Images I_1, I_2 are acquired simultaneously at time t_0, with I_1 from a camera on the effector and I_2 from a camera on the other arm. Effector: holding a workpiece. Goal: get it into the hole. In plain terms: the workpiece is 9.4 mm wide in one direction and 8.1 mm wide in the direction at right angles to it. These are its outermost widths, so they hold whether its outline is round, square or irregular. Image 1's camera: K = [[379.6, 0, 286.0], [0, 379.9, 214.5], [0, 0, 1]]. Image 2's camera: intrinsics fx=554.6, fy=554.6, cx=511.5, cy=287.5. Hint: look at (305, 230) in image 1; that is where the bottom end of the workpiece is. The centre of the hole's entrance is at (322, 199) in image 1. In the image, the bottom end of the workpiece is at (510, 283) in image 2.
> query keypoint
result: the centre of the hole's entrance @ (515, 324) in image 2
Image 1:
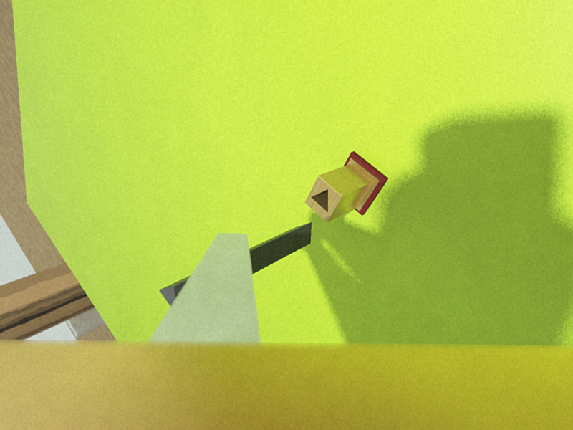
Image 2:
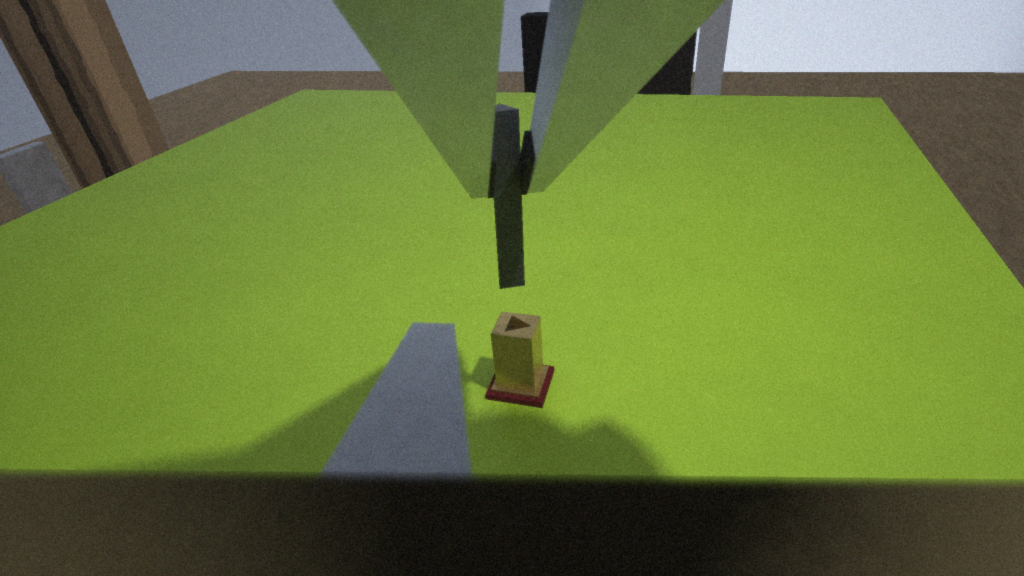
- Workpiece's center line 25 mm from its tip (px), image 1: (263, 251)
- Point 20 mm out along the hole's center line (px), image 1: (295, 211)
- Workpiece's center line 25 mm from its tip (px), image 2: (507, 222)
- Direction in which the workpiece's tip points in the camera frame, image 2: [0.04, 0.83, 0.56]
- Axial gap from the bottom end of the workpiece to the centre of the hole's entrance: 29 mm
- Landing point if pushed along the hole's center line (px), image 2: (516, 344)
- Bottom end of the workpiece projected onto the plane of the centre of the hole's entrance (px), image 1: (344, 211)
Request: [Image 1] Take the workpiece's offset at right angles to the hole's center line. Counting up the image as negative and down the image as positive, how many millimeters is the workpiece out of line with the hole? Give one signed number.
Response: +9 mm
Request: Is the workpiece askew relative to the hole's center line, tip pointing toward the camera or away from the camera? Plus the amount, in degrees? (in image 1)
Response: 1° away
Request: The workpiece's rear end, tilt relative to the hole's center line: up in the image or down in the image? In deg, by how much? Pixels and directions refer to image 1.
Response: 1° up
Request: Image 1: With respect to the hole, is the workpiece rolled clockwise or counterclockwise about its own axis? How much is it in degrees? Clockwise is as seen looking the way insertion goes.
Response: 4° clockwise
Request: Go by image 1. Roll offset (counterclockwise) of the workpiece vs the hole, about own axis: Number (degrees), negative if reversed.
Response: -4
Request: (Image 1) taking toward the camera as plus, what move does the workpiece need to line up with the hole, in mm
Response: -9 mm
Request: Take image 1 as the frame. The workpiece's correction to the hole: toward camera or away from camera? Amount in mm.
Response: Away from camera, 9 mm.
